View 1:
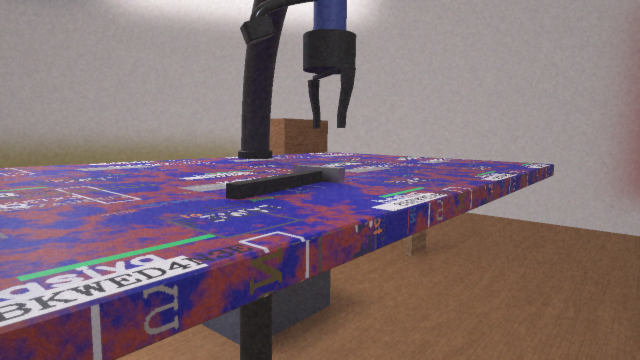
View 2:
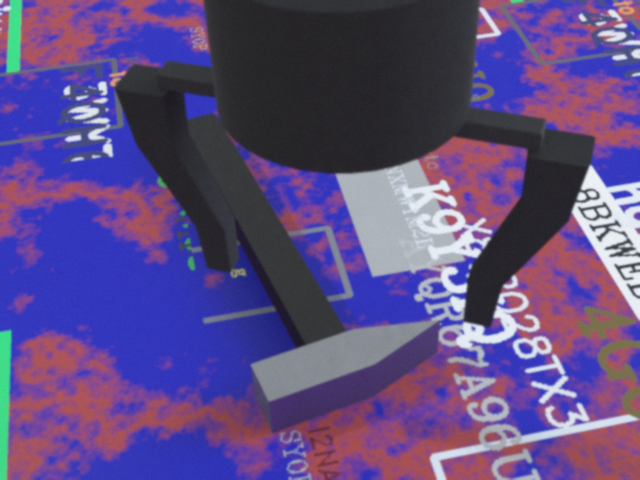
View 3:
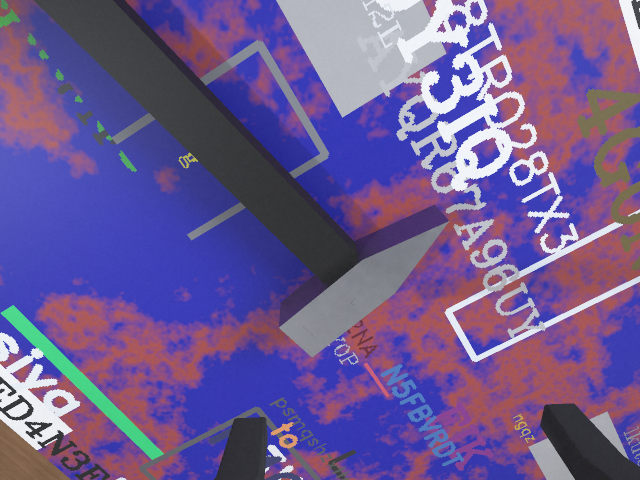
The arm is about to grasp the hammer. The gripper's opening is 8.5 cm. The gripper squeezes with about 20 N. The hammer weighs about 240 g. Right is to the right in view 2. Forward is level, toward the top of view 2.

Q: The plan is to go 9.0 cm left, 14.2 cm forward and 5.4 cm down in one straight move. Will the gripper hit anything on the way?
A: No.
